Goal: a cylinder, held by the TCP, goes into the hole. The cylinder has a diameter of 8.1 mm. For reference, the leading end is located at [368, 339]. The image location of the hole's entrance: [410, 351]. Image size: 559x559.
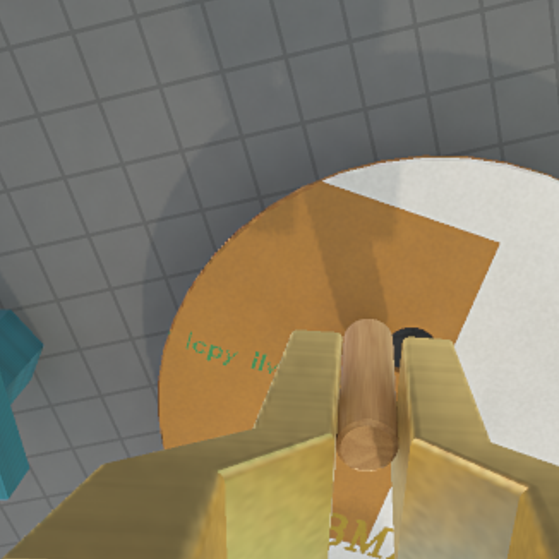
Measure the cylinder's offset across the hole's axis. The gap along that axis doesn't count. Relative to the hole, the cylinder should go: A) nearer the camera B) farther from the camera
B
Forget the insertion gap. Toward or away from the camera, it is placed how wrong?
Too much toward the camera
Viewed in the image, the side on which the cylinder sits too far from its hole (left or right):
Left
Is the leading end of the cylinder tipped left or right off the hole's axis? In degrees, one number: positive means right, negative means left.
0.0
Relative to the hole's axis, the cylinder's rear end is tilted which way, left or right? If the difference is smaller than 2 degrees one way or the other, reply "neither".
neither
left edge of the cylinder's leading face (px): [347, 340]
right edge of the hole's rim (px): [437, 350]
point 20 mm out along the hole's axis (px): [417, 415]
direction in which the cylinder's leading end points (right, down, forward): [-0.01, -0.46, 0.89]
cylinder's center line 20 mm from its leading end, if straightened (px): [367, 403]
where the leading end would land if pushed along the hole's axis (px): [368, 333]
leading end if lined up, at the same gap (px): [411, 357]
